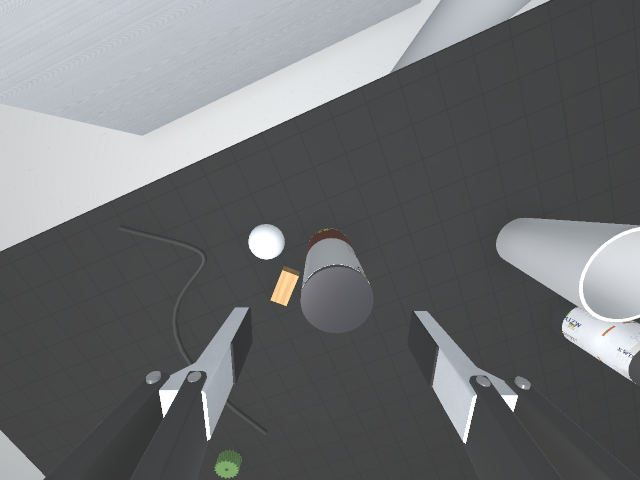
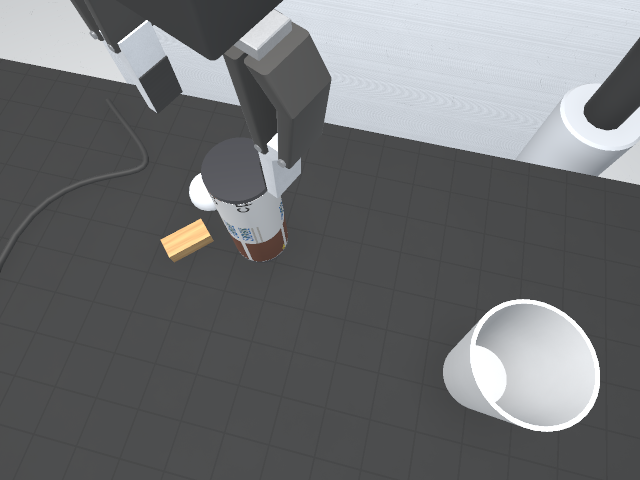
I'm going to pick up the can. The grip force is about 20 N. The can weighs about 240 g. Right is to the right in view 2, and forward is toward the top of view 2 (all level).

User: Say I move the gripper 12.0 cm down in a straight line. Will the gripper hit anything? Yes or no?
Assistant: No
